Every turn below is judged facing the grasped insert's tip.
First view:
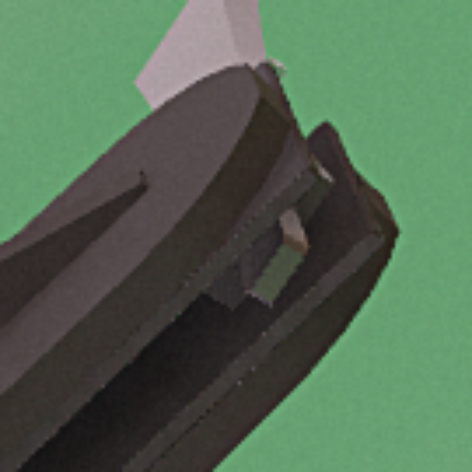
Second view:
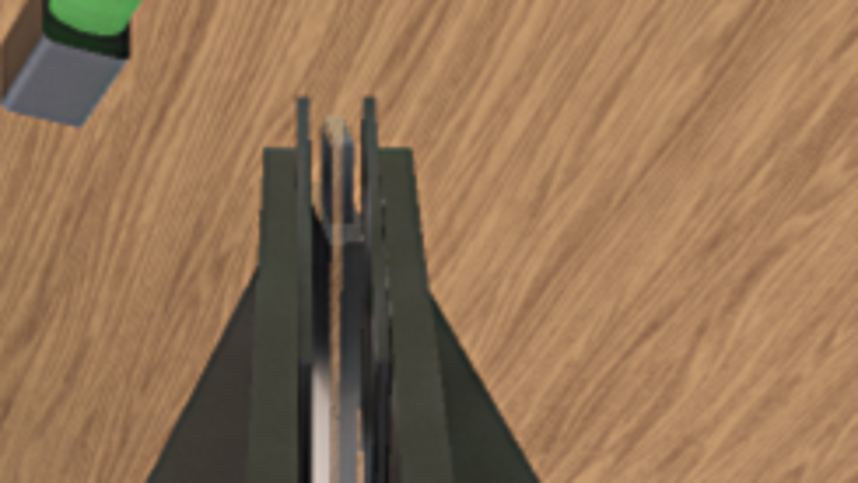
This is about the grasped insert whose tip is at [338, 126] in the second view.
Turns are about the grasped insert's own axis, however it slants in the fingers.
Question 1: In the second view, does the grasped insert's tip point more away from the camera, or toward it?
toward

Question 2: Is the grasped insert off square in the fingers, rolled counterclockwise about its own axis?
yes

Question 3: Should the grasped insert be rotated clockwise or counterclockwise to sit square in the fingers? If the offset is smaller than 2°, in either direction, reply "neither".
clockwise
